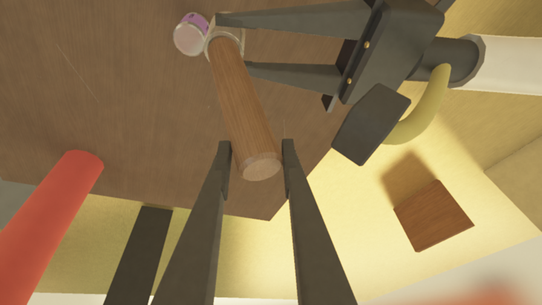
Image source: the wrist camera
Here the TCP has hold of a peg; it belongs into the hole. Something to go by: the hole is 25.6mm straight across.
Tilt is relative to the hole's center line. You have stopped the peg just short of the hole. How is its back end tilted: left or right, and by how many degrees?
Right, 15.2°

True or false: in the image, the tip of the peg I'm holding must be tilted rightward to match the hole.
True

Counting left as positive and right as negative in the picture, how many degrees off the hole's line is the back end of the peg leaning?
-15.2°

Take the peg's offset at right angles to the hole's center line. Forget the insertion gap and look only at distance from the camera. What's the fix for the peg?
Move it away from the camera.
